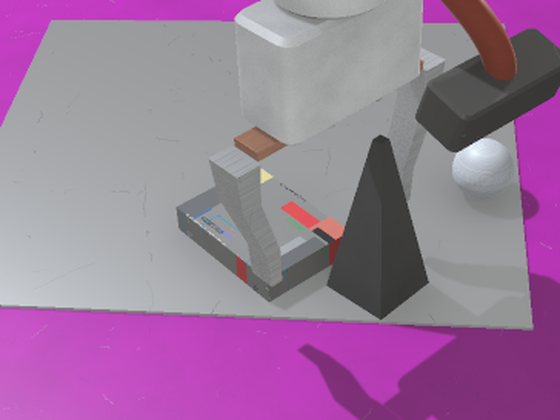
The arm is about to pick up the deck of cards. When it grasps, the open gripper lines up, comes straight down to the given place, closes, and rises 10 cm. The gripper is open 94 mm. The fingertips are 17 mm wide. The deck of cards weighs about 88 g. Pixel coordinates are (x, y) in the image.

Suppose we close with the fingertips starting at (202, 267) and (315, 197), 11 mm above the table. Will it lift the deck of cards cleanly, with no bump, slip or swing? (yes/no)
yes
